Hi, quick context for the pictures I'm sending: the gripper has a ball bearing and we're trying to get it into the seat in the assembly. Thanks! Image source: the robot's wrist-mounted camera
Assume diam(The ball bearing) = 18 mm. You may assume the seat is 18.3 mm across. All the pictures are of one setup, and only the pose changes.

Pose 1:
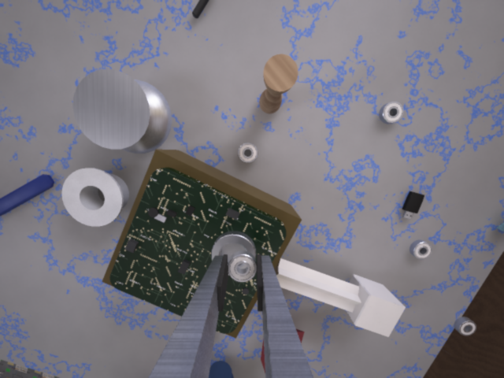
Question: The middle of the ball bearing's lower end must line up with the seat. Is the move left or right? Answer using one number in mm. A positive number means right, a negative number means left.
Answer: -6.7
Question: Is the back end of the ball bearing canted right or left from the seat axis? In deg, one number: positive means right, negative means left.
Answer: 2
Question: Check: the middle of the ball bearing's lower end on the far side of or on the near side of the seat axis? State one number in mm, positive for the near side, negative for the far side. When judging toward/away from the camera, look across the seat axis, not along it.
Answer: 1.1
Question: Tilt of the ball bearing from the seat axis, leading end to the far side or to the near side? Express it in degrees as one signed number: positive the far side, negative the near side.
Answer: 3
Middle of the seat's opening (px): [233, 255]
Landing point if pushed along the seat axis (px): [243, 255]

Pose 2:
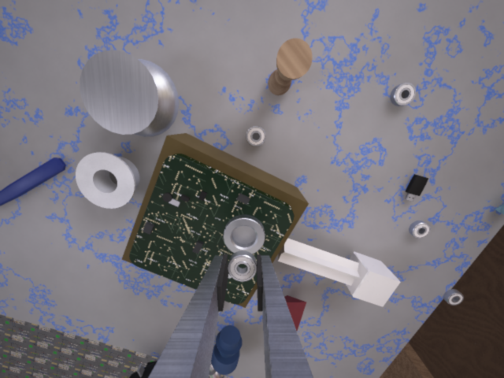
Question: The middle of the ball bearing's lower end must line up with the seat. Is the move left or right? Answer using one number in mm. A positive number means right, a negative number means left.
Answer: -0.3
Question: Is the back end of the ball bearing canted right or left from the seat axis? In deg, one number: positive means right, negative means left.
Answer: 0
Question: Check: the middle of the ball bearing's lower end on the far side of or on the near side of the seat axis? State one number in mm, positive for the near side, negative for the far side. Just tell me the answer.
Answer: -5.1
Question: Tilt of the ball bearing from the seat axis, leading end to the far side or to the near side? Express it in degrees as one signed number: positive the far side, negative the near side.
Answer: 6
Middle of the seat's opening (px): [244, 237]
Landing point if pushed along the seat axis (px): [244, 243]
